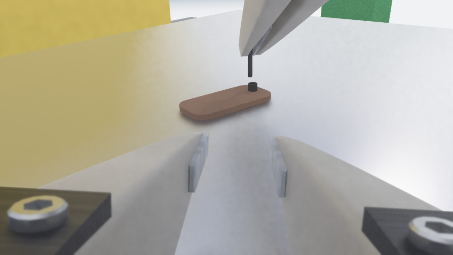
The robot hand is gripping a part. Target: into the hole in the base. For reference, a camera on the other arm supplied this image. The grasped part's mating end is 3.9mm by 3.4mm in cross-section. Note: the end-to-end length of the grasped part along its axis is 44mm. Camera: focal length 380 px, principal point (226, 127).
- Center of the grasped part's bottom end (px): (250, 76)
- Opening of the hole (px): (252, 83)
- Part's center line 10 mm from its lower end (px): (250, 64)
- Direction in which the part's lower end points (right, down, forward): [0.02, 0.91, 0.42]
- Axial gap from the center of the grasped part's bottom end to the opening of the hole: 0.4 cm
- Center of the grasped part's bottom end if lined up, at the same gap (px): (252, 78)
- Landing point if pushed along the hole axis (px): (250, 81)

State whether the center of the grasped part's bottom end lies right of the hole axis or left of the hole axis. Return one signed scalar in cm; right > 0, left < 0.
-0.2

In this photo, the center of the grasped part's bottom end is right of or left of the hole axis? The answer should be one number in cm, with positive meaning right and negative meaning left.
-0.2

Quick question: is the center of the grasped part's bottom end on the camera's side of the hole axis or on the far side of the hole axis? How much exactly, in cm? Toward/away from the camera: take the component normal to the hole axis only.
Can't tell exactly from this view: probably between 0.2 cm to the camera's side and 0.9 cm to the far side. I'd look again from closer, or from another side.

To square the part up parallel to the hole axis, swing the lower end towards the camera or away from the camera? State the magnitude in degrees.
Can't tell exactly from this view: somewhere between 12 degrees towards and 20 degrees away. A closer look or another angle would help.
